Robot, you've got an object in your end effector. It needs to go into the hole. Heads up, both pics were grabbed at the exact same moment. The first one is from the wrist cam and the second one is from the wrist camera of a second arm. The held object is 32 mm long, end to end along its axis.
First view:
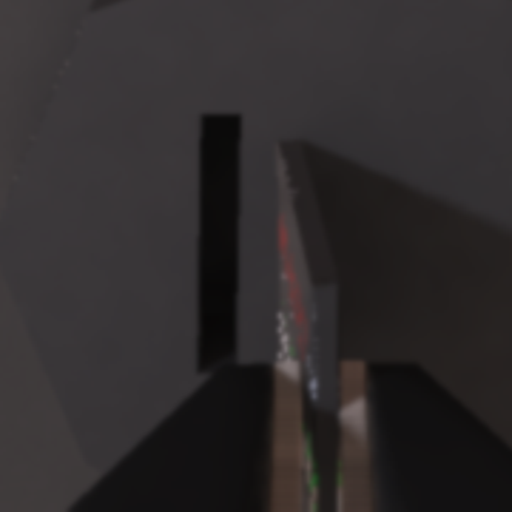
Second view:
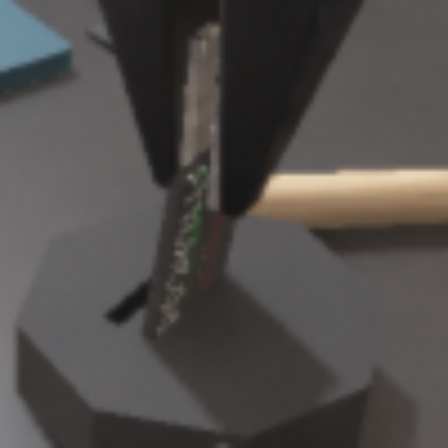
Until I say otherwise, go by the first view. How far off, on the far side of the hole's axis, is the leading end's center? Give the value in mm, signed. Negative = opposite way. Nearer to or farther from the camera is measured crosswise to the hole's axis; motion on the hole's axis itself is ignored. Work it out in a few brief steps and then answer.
The first view: leading end at [290, 262], hole at [218, 245]
The second view: leading end at [184, 302], hole at [155, 284]
Let g be the gap along the axis, d the offset away from the first view's camera, and s the offset to the right in the first view
s ≈ 6.8 mm
In the first view it looks 0.7 mm out along the axis: 0.39 g + 0.92 d - 0.04 s = 0.7
In the second view it looks -2.6 mm out along the axis: 0.79 g - 0.5 d - 0.34 s = -2.6
Solving: g = 0.2 mm, d = 1.0 mm
Answer: 1.0

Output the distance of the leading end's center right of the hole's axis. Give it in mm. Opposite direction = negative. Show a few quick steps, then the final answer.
Leading end at [290, 262], hole at [218, 245]
Gap along the axis ≈ 0.3 mm
Pushed straight in, it lands at [290, 261]
Its miss has a component of 72.7 px right
Scale that way ≈ 10.72 px/mm
Offset = 72.7 / 10.72 = 6.8 mm
Answer: 6.8
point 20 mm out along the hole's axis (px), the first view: [207, 342]
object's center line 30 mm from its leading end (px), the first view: [324, 420]
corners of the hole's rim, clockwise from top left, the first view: [200, 113], [241, 114], [236, 374], [196, 373]
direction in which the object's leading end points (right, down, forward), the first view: [-0.08, -0.18, 0.98]
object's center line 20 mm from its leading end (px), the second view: [203, 208]
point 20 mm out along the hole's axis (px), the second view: [162, 185]
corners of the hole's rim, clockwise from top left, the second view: [101, 317], [187, 245], [205, 253], [120, 326]
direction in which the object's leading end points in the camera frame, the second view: [-0.17, 0.70, 0.69]
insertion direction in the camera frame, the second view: [-0.09, 0.74, 0.66]
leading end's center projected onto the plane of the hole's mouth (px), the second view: [184, 303]
